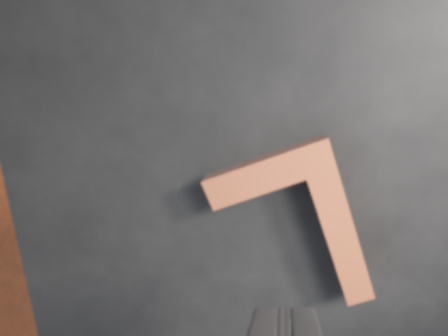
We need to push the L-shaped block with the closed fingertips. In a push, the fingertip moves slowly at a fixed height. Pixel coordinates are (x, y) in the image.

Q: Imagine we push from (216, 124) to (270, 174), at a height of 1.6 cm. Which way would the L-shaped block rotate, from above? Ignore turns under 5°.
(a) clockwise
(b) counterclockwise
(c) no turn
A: c
